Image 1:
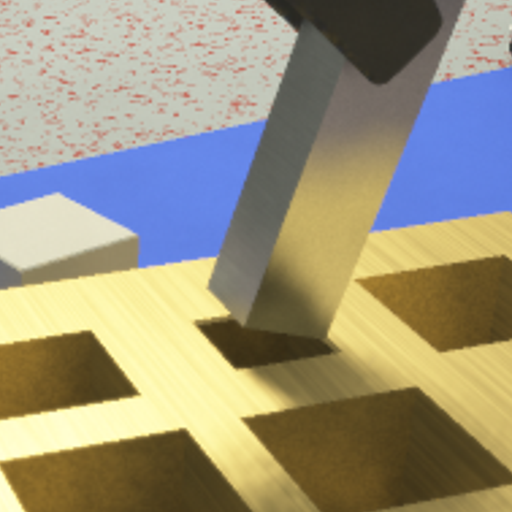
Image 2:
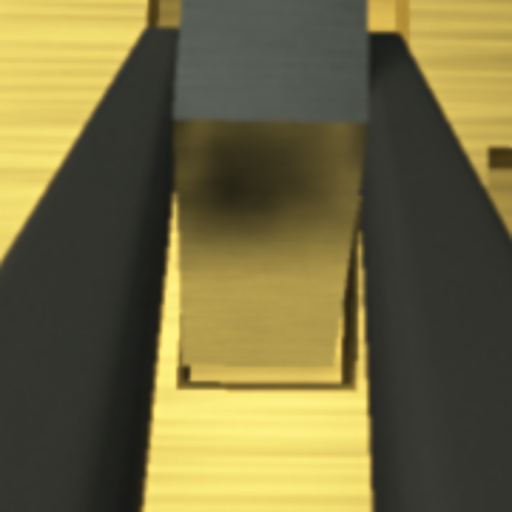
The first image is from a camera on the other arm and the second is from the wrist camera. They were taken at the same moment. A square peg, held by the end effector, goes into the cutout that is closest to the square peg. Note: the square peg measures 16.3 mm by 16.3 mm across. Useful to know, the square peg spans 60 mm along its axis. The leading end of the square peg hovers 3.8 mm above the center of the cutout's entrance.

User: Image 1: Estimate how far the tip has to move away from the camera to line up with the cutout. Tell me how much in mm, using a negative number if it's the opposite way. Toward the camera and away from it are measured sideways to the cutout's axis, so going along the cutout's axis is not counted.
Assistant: -1
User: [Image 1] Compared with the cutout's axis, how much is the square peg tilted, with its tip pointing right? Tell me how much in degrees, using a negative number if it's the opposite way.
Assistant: -15.9
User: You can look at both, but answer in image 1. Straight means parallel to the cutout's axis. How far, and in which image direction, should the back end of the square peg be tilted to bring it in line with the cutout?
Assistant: 15.9° to the left
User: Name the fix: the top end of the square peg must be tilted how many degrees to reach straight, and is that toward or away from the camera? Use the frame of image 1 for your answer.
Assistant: 7.8 degrees toward the camera
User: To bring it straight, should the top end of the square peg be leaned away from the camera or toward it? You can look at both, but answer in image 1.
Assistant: Lean it 7.8 degrees toward the camera.
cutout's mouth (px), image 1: (265, 336)
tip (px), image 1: (265, 313)
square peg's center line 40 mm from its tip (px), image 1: (354, 82)
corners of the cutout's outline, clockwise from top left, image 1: (195, 322), (291, 306), (337, 350), (237, 368)
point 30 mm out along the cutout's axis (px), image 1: (279, 168)
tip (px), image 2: (260, 288)
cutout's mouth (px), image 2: (270, 291)
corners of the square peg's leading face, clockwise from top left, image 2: (191, 213), (334, 215), (333, 367), (181, 365)
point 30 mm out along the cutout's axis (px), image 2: (272, 279)
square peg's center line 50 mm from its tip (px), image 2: (271, 83)
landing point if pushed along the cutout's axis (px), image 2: (260, 289)
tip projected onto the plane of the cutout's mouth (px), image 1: (263, 333)
